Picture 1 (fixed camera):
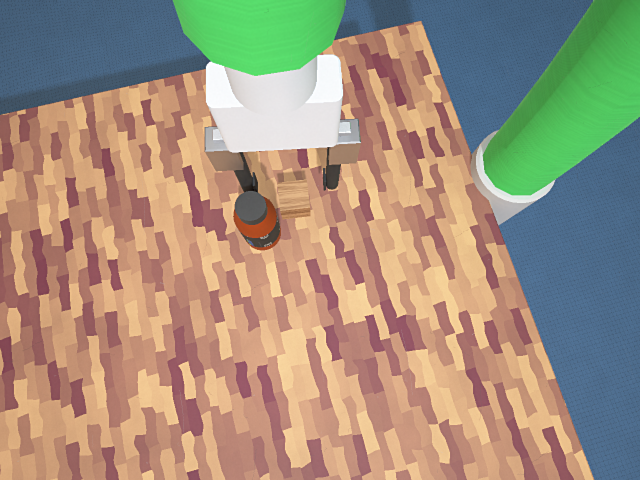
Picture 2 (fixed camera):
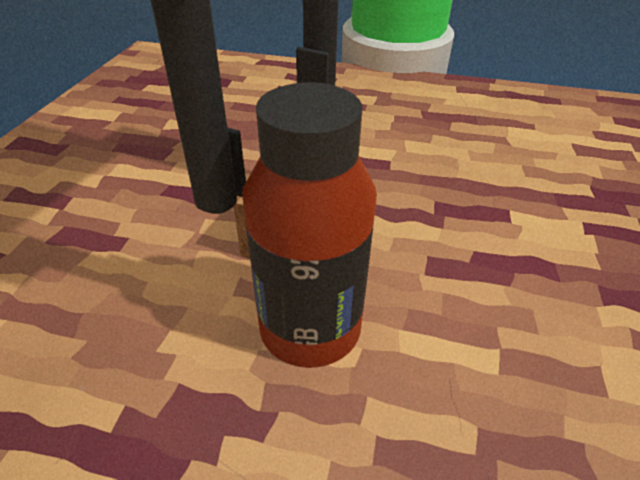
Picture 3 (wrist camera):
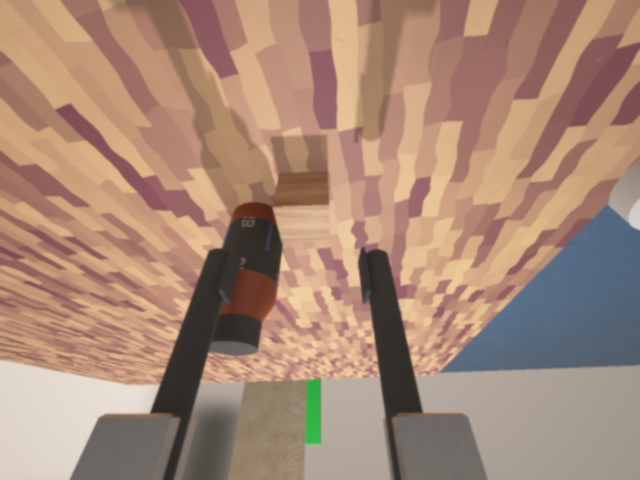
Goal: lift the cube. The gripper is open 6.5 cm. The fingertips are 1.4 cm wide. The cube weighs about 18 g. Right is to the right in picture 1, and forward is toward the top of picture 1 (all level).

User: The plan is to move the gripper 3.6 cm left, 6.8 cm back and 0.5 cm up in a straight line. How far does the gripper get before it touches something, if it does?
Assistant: About 0.6 cm
